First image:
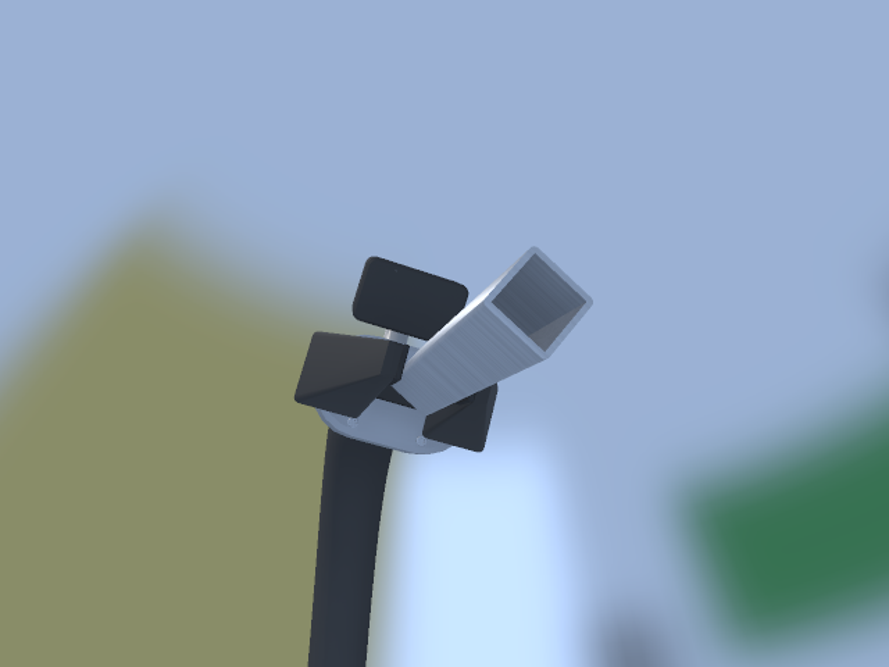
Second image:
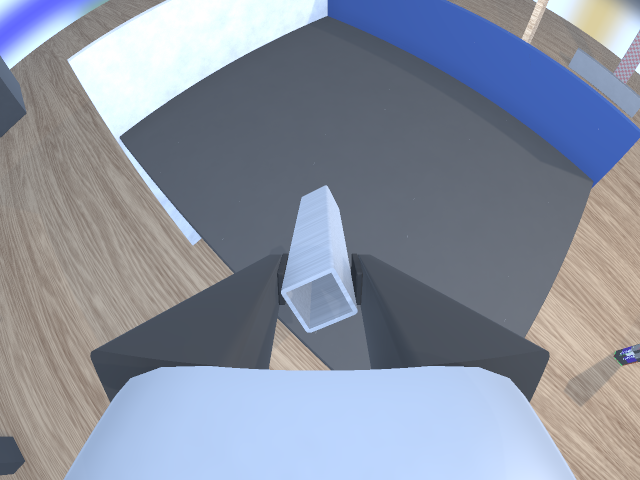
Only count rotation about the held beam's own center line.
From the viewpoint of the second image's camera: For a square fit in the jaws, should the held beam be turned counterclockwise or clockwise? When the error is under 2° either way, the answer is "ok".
Clockwise
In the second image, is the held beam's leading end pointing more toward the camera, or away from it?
Away
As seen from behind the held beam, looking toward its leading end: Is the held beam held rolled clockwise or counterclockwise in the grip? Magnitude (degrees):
Counterclockwise, 27°
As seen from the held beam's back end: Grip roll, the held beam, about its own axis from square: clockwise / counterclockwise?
Counterclockwise
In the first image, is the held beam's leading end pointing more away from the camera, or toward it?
Toward
